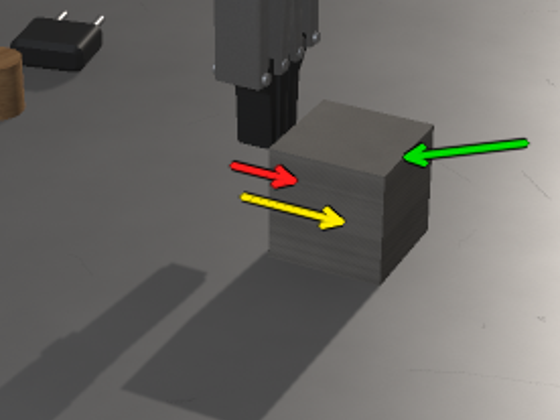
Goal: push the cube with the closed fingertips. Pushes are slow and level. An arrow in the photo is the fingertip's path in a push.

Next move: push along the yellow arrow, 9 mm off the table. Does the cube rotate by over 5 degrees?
No.

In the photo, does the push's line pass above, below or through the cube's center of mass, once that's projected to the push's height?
Through it

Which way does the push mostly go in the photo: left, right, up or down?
right

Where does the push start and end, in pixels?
From (244, 196) to (340, 221)
